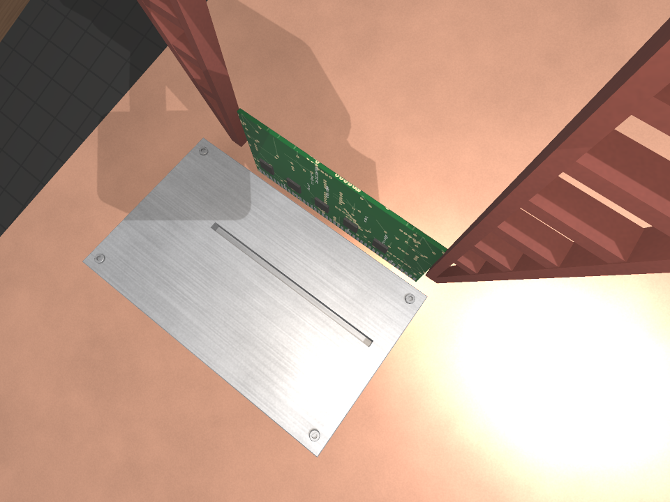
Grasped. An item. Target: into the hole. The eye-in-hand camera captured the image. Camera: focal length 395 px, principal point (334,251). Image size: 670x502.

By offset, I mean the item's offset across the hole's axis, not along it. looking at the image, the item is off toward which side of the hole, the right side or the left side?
the right side
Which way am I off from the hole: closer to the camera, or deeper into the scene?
Deeper into the scene.
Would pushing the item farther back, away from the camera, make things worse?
Yes
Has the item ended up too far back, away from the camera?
Yes
